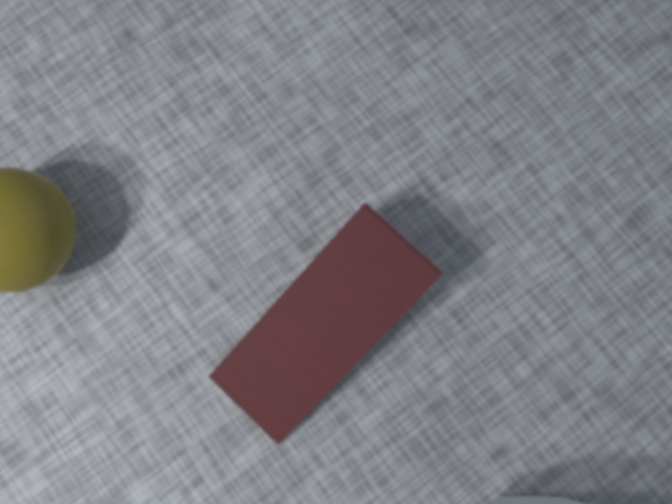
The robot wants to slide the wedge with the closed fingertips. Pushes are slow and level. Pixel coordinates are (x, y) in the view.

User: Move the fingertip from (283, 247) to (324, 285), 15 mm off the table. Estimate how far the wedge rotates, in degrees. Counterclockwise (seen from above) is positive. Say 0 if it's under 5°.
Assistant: 0
